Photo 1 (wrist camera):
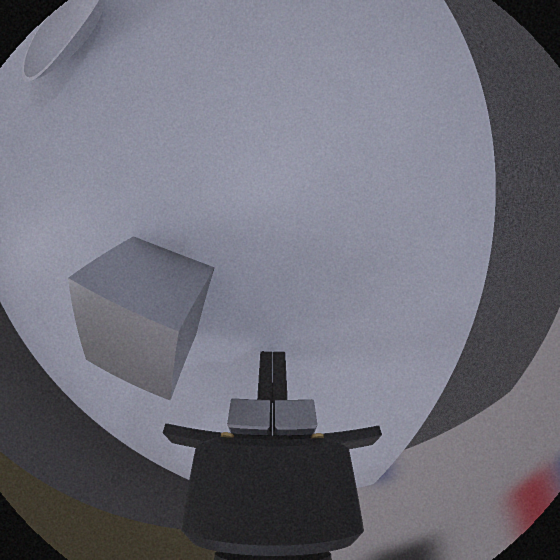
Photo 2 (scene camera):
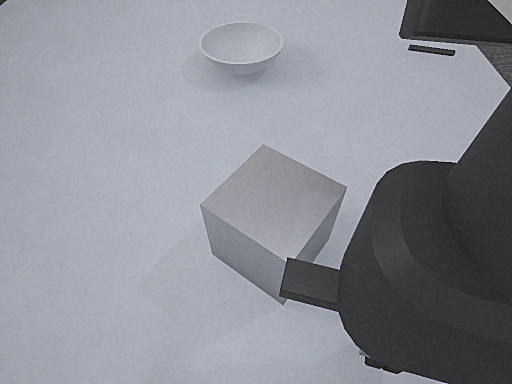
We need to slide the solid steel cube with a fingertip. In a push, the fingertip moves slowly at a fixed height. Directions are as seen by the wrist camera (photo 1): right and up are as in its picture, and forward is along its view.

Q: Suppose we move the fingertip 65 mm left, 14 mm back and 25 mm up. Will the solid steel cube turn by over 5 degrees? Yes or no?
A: Yes
